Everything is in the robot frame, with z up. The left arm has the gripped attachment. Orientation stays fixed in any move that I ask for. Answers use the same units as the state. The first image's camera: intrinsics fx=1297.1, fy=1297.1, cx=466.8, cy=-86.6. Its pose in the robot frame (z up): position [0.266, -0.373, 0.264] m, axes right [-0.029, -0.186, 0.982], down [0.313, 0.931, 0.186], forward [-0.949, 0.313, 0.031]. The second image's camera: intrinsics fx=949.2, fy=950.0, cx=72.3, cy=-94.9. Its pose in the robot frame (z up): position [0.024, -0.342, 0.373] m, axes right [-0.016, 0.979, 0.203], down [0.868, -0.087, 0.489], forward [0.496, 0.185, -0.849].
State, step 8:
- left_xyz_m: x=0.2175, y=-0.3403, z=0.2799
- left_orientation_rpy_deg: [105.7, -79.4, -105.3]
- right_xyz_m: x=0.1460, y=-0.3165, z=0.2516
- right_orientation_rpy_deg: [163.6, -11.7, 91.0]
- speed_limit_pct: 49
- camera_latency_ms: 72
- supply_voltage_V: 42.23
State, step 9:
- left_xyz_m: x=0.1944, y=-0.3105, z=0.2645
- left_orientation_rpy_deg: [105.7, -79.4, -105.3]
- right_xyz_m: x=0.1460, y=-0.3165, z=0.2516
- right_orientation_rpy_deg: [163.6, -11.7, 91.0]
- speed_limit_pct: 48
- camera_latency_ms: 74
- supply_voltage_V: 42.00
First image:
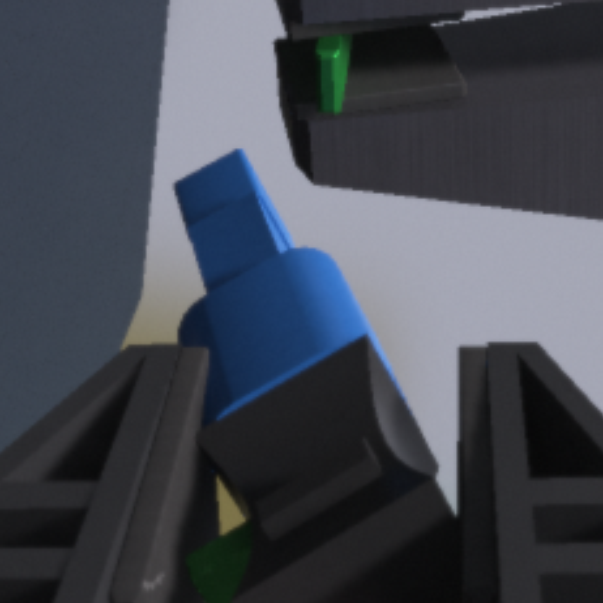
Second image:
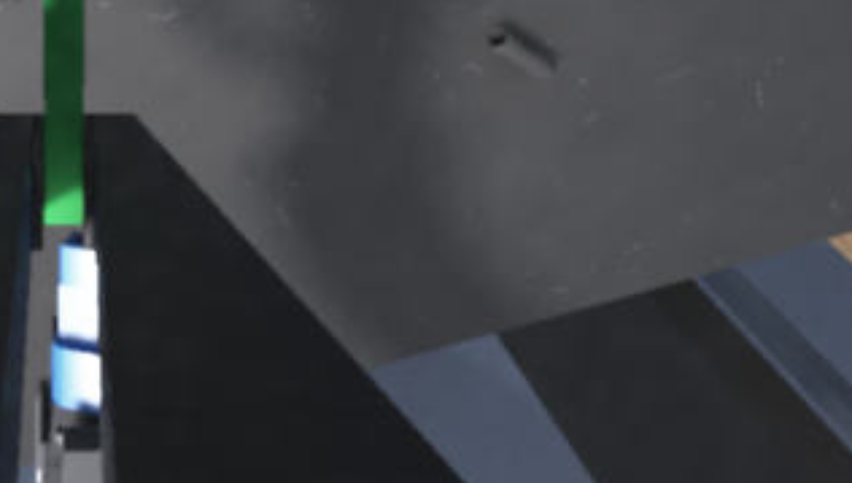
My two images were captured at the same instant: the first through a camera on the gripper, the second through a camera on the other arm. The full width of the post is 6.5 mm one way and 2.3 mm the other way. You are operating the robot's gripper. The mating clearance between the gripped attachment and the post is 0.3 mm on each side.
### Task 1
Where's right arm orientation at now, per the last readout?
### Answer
[163.6, -11.7, 91.0]
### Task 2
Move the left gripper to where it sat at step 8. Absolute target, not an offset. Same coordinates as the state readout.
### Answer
x=0.2175, y=-0.3403, z=0.2799
